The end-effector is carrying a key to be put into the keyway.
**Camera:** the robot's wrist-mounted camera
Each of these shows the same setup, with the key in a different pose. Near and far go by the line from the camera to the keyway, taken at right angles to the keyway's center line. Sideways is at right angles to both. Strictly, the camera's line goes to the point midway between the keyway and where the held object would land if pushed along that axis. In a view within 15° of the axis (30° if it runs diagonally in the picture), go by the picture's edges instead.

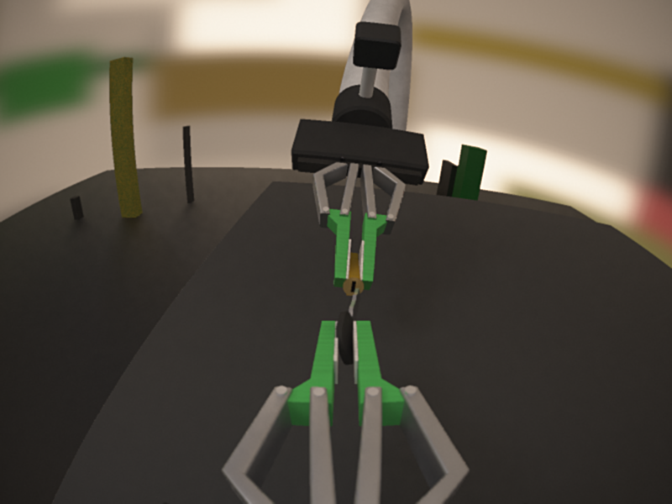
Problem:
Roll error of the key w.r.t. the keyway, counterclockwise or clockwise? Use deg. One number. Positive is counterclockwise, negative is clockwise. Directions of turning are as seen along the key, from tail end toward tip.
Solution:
22
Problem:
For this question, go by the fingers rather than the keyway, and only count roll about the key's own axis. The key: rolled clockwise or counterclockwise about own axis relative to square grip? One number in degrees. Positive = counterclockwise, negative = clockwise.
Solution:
15
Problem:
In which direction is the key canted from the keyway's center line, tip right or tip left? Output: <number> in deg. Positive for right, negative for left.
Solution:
9
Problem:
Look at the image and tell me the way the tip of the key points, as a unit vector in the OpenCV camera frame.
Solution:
[0.18, -0.47, 0.86]

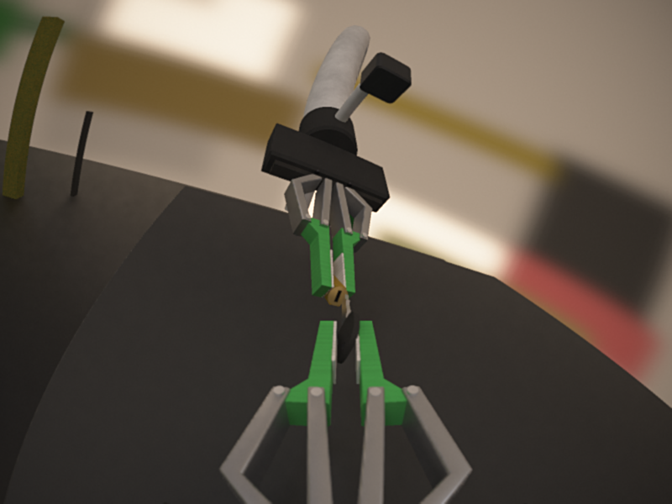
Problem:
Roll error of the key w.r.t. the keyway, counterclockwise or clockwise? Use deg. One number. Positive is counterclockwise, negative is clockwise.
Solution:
-1
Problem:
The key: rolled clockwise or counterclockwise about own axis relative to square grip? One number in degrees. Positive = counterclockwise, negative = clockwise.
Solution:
-25
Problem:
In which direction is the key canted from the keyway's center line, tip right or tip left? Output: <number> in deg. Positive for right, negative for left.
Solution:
19
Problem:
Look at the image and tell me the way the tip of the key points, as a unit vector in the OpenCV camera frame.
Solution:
[0.03, -0.36, 0.93]

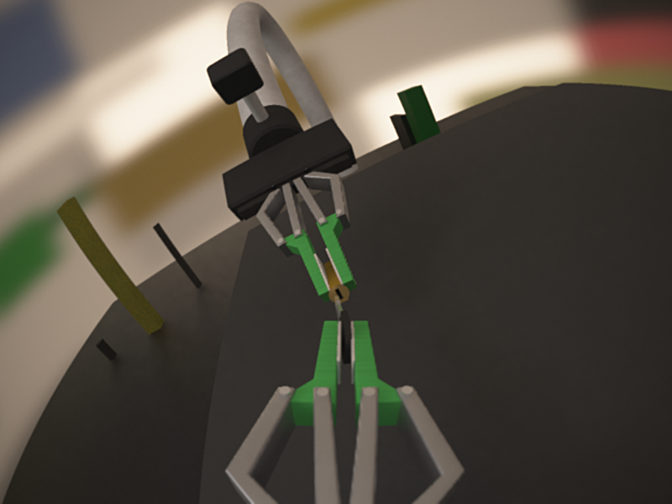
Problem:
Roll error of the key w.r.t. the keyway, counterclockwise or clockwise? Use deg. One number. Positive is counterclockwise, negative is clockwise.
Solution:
-26
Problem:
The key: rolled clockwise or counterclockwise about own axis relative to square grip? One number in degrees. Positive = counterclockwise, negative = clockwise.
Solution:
-2
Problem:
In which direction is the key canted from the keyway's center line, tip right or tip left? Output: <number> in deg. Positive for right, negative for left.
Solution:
1
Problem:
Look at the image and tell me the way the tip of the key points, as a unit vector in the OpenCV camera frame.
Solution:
[-0.10, -0.34, 0.94]

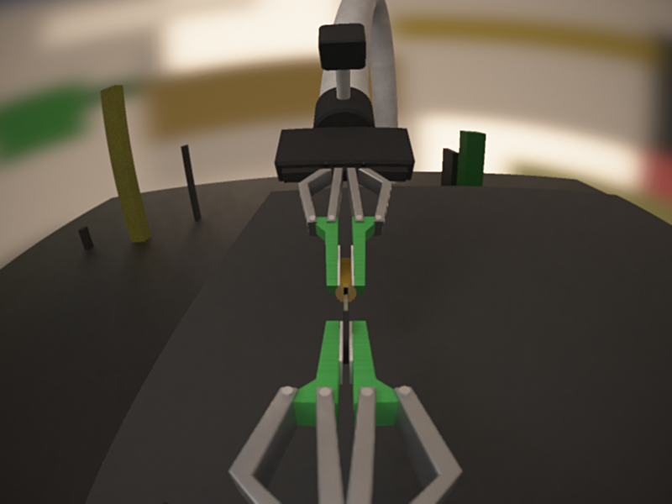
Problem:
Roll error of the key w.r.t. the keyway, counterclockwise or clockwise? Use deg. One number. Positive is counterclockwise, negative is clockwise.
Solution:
0
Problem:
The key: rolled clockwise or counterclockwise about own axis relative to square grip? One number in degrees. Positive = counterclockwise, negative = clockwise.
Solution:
0
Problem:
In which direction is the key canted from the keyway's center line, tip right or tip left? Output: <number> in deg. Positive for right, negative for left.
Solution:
0
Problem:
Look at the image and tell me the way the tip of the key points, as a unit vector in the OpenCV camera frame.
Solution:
[0.03, -0.36, 0.93]

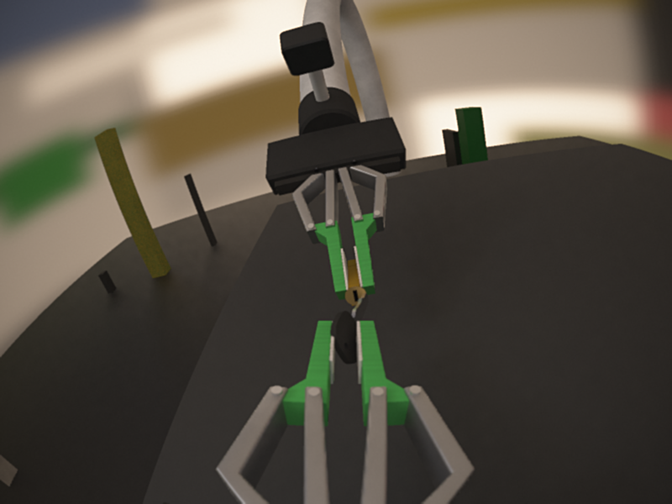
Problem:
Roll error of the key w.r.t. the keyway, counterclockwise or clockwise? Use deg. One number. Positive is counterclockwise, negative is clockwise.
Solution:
15
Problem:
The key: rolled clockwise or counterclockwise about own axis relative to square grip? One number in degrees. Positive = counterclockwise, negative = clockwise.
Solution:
26
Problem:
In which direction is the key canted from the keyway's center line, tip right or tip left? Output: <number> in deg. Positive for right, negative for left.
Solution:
16
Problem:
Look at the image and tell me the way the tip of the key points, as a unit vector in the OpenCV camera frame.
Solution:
[0.29, -0.40, 0.87]

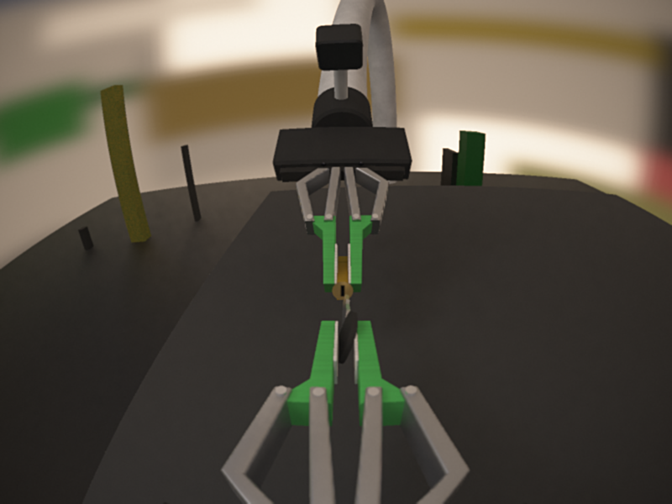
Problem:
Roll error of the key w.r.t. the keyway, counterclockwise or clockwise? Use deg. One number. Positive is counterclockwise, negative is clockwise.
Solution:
-19
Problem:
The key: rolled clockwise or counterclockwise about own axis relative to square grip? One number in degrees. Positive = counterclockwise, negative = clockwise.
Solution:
-19
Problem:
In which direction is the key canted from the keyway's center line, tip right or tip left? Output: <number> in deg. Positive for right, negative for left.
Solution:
0
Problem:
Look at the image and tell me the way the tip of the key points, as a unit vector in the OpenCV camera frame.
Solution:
[0.03, -0.36, 0.93]

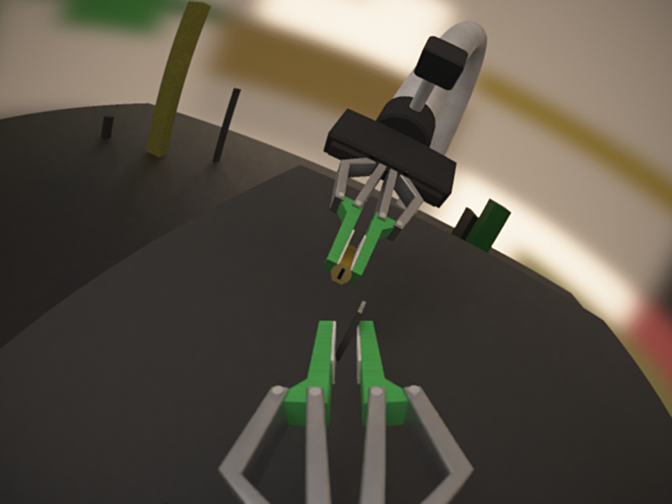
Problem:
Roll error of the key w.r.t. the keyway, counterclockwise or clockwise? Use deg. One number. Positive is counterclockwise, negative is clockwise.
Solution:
2
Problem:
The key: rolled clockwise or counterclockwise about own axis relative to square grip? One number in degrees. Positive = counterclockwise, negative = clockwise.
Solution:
-24
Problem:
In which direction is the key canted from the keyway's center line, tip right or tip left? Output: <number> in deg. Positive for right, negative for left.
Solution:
7
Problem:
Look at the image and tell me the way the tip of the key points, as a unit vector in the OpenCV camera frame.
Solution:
[0.26, -0.25, 0.93]

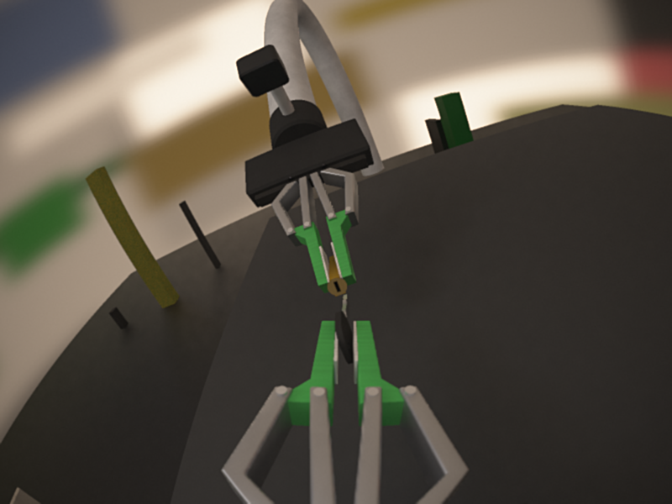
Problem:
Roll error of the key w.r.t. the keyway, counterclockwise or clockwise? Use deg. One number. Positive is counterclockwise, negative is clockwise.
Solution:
-1
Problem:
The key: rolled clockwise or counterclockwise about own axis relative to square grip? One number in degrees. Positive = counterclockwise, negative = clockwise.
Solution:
18
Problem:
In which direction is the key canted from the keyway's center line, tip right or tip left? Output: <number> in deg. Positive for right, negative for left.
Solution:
2
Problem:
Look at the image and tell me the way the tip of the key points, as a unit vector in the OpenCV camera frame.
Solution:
[0.03, -0.36, 0.93]
